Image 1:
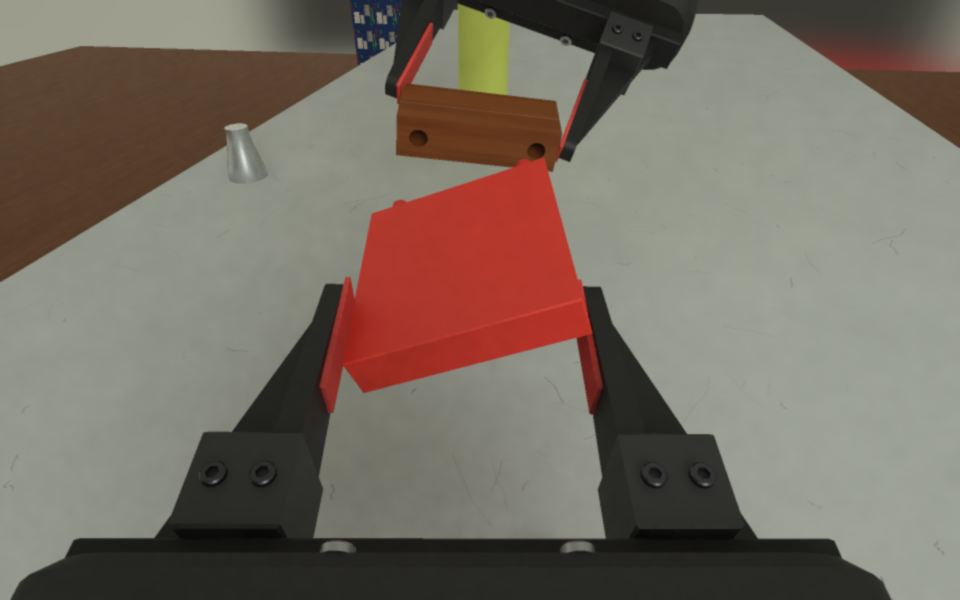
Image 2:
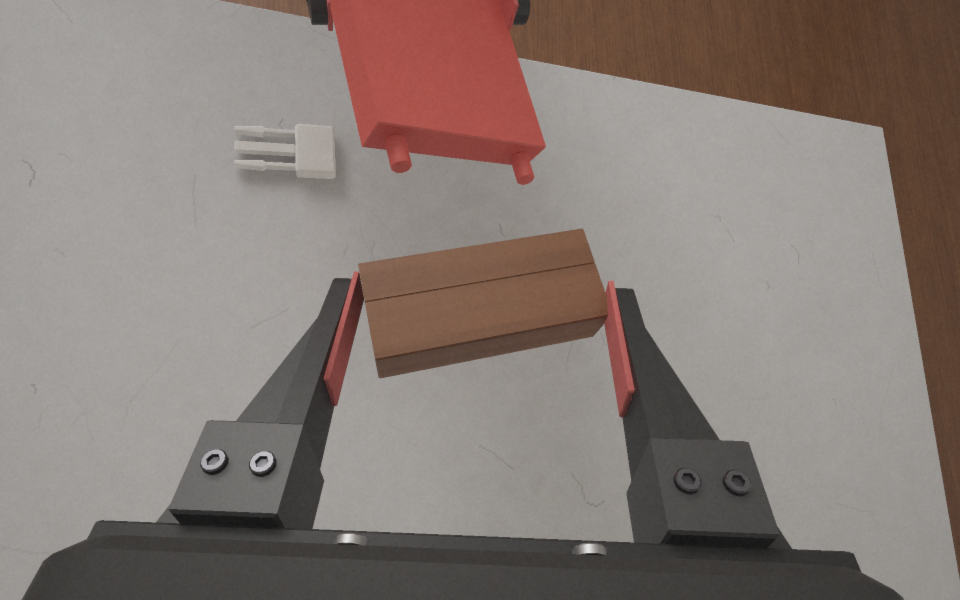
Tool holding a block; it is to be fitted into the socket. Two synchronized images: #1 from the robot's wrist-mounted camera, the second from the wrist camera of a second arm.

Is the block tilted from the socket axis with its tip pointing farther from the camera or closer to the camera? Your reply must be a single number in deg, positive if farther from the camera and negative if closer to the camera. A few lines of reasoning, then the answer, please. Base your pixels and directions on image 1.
If it were straight, the block would be seen about 35° from end-on
It's seen about 29° from end-on
Its rear end leans 35 - 29 = 6° closer to the camera, so its tip points farther from the camera
Final answer: 6
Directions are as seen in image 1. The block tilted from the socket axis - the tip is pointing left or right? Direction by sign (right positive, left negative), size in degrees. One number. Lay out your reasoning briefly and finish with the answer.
Tip at (461, 186)
50 mm back along its center line: (463, 286)
If it were straight, that would be at (456, 301)
The difference has a component of 7.5 px right
At about 3.98 px/mm, that's 7.5 / 3.98 = 1.9 mm
Its rear end leans asin(1.9 / 50) = 2° that way, so its tip points left
Final answer: -2
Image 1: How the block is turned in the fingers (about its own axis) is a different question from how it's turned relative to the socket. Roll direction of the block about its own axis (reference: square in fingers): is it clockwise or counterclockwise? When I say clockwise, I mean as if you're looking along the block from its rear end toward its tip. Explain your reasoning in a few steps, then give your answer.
Across its tip, its midline runs from (393, 208) to (531, 163)
Square in the fingers, that would run from (387, 186) to (534, 186)
So it's rolled about 20° counterclockwise
Final answer: Counterclockwise
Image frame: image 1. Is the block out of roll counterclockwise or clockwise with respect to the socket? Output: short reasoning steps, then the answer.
Across its tip, its midline runs from (393, 208) to (531, 163)
Matched to the socket, that would run from (387, 180) to (533, 192)
So it's rolled about 25° counterclockwise
Final answer: Counterclockwise
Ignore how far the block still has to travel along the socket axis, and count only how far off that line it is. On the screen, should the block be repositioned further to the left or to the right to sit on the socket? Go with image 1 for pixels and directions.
It should be repositioned further to the right.
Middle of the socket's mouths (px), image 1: (477, 144)
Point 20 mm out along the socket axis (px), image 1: (477, 177)
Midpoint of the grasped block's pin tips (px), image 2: (468, 175)
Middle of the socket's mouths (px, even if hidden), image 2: (471, 259)
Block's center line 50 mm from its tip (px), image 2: (427, 26)
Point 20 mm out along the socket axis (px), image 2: (454, 194)
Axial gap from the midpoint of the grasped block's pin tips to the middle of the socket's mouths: 25.4 mm
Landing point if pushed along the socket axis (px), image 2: (491, 257)
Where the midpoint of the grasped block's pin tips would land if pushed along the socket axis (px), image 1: (462, 143)
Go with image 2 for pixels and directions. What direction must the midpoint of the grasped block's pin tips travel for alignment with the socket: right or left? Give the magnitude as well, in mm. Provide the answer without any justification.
Left, 5.0 mm
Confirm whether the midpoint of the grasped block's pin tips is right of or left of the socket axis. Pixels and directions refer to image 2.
Right
